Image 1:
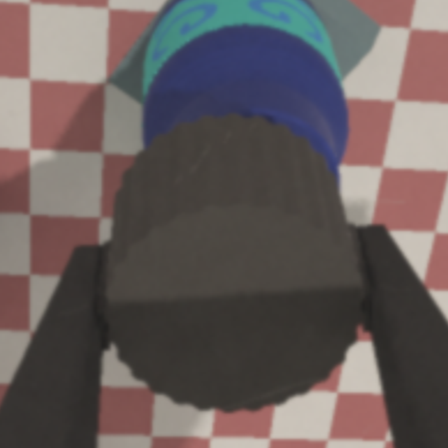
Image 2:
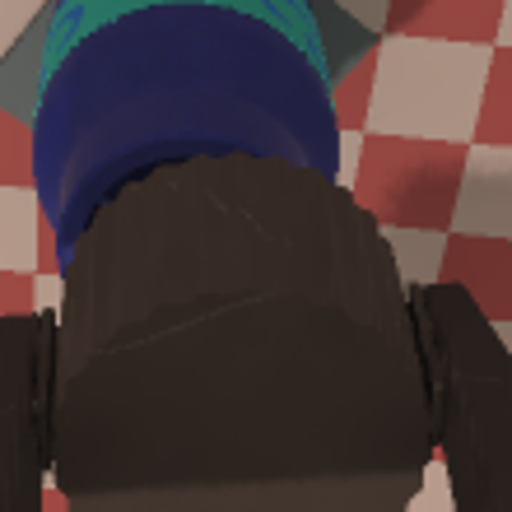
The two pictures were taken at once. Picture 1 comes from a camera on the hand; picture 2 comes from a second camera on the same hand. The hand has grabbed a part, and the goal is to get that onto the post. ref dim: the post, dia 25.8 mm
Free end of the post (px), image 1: [251, 192]
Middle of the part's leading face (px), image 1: [227, 218]
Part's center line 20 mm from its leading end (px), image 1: [233, 304]
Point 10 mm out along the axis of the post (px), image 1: [255, 229]
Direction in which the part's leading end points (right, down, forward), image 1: [-0.01, -0.62, 0.78]
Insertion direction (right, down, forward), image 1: [-0.01, -0.62, 0.78]
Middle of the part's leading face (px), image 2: [231, 305]
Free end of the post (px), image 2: [189, 254]
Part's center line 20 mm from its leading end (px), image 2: [240, 434]
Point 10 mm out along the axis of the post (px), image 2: [190, 310]
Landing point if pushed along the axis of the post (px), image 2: [228, 259]
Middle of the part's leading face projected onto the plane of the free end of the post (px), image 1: [225, 188]

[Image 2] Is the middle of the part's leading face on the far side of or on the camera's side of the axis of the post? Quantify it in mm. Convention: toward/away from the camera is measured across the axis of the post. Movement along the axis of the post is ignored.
Far side, 0.9 mm

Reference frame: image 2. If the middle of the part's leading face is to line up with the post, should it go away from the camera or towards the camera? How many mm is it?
Towards, 0.9 mm

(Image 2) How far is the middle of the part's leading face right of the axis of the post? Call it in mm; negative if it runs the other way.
3.8

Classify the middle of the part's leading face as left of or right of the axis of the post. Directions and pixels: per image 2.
Right
